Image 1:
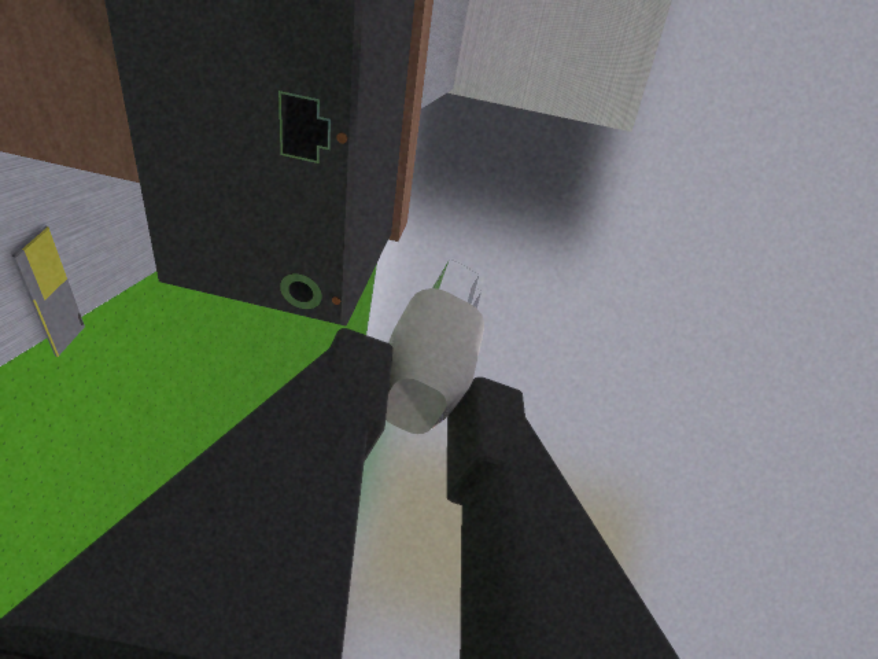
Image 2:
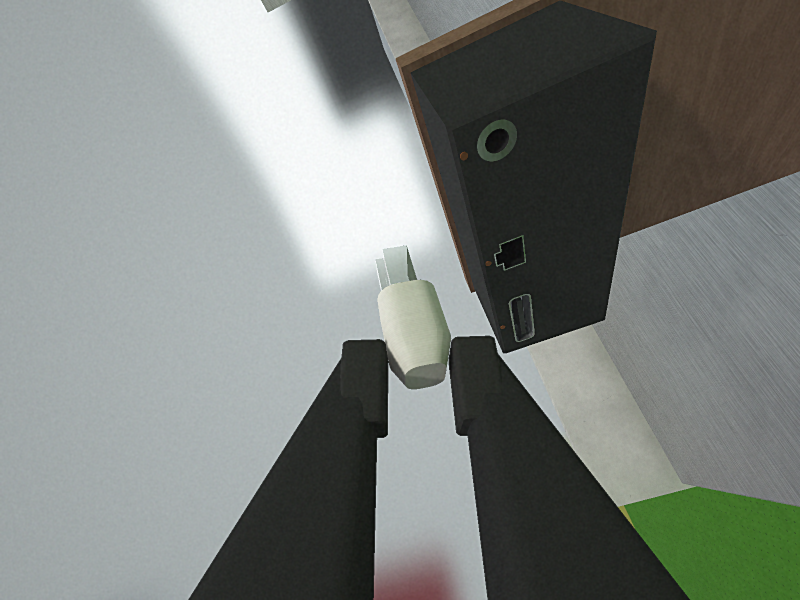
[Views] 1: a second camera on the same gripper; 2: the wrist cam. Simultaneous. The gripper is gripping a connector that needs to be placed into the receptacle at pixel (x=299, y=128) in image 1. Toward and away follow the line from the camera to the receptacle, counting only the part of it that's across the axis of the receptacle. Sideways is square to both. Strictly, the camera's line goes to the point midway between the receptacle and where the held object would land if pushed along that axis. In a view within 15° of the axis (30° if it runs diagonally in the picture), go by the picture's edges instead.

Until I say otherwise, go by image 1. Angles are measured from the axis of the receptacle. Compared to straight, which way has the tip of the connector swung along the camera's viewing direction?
Away from the camera
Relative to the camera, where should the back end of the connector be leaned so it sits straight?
Away from the camera
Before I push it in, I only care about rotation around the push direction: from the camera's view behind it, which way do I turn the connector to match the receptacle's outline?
Counterclockwise
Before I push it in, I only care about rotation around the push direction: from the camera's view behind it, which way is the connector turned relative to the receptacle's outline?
Clockwise
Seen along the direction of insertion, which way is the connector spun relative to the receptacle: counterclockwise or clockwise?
It's spun clockwise.
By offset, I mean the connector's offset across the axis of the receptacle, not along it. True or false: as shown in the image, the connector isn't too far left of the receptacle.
True
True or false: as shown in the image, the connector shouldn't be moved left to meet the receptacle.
False
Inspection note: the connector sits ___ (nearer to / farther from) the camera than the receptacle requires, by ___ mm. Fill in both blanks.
Farther from, 9.2 mm
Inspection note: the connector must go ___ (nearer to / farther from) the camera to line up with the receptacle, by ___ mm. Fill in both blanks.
Nearer to, 9.2 mm
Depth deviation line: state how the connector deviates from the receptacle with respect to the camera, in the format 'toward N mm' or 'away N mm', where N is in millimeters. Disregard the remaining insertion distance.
away 9.2 mm
